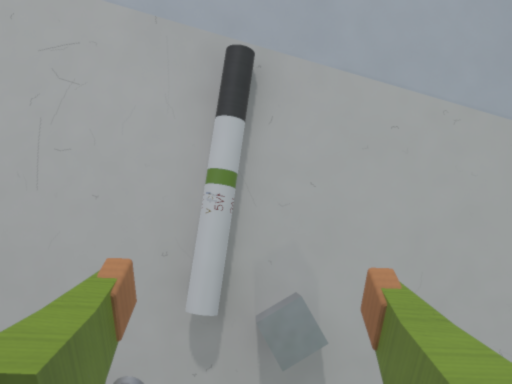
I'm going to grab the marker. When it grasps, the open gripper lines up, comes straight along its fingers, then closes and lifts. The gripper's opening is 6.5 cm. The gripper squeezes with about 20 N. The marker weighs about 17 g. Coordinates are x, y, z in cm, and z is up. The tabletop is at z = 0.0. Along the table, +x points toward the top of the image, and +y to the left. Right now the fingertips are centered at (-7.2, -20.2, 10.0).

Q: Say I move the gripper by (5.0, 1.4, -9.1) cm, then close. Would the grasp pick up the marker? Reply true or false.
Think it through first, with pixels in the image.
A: Open fingertips: (159, 172) and (284, 177)
Their height above the table: 0.9 cm
Way in: clear.
The fingers overlap it by 1.3 cm from their tips.
Width at the pads: 1.5 cm
Once gripped, the pads press on it about 5° from head-on.
Weight: about 17 g
Center of mass: (222, 174)
The pads can hold that.
Answer: true

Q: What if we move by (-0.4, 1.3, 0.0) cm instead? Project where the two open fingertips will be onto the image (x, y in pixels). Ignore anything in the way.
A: (87, 294) and (317, 303)

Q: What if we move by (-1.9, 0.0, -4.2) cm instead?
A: (163, 327) and (335, 333)
